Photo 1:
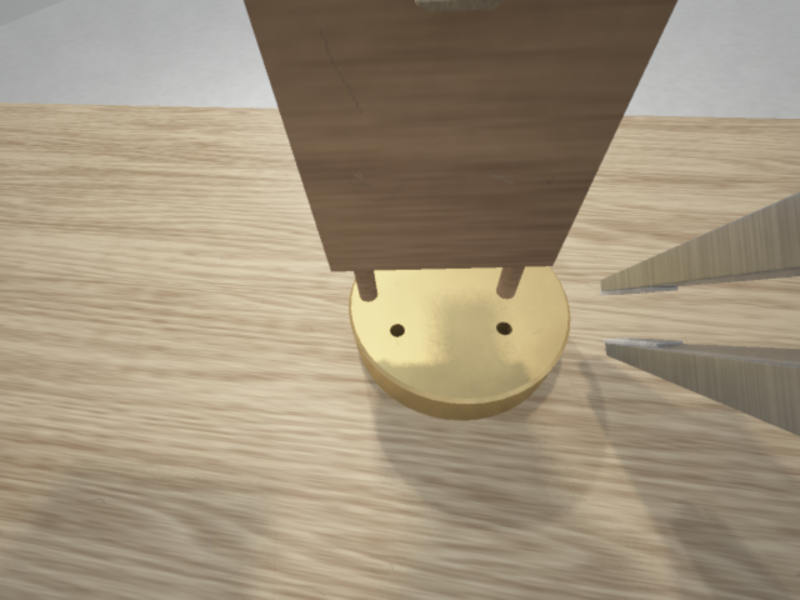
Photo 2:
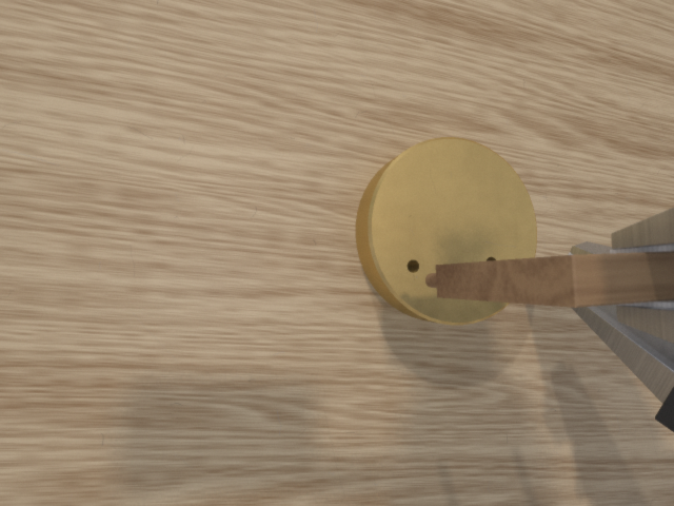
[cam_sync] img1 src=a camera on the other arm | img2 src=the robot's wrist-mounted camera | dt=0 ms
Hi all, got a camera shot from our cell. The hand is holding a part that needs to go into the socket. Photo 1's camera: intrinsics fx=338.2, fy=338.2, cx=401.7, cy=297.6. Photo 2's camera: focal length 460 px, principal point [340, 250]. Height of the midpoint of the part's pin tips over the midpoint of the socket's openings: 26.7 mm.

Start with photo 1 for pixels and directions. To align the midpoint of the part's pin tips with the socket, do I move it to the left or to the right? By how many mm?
5.1 mm right
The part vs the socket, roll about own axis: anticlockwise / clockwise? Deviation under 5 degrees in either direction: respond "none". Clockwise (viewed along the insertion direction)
none
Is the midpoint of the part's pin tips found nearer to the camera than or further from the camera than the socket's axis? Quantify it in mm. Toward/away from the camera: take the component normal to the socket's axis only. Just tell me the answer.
6.2 mm nearer
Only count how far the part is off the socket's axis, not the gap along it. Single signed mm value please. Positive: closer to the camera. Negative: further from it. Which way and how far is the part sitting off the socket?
6.2
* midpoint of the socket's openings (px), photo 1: [450, 329]
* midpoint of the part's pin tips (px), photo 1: [436, 294]
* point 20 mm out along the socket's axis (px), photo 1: [455, 293]
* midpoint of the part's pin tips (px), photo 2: [477, 278]
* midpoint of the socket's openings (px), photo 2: [453, 264]
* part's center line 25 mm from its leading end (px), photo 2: [524, 277]
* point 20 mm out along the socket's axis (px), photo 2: [480, 262]
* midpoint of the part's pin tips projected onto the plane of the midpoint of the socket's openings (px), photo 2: [440, 278]
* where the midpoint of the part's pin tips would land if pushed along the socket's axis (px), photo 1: [433, 344]
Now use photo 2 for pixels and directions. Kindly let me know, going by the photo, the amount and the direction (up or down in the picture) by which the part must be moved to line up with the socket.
Up, 5.4 mm
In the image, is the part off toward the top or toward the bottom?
Bottom
